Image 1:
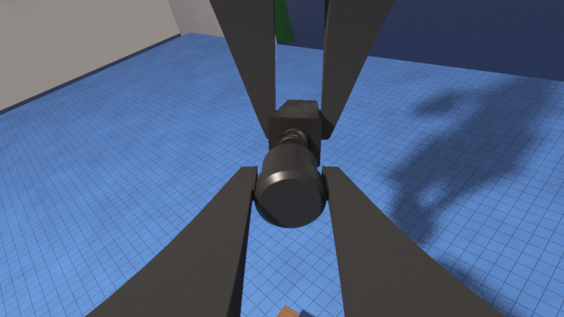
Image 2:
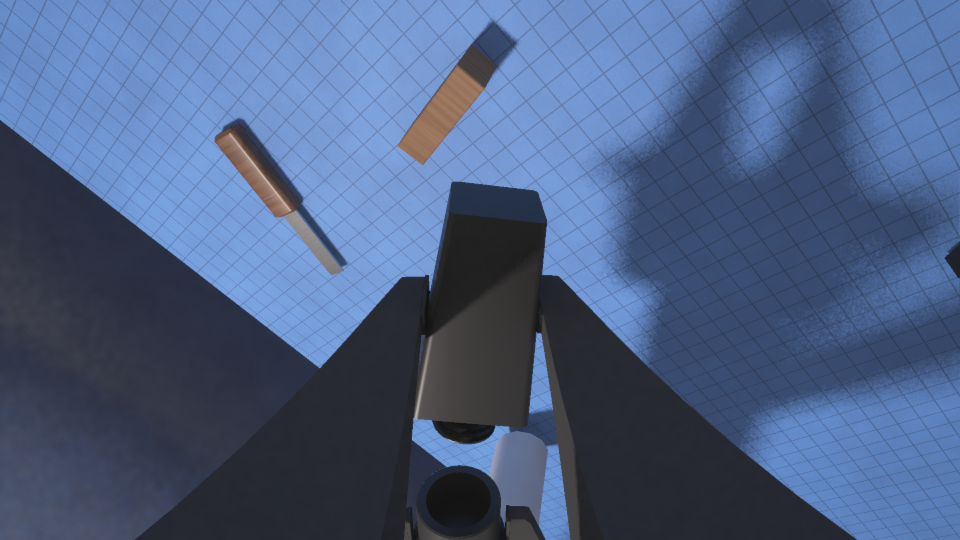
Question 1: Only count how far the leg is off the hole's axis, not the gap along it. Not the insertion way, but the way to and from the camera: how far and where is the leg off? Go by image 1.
6 mm too far from the camera
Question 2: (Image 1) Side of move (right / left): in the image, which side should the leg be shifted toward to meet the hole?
Left
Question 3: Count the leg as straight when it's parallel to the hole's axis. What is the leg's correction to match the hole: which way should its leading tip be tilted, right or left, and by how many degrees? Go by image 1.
Right, 7 degrees
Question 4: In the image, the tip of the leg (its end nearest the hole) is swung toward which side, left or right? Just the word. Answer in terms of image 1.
left
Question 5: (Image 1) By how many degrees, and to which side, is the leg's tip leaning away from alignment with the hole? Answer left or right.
7 degrees, left
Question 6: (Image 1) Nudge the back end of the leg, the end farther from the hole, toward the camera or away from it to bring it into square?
Toward the camera
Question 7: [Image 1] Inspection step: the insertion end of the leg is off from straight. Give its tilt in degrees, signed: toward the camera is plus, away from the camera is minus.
6°
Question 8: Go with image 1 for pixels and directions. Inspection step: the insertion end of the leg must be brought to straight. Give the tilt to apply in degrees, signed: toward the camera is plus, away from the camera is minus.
-6°
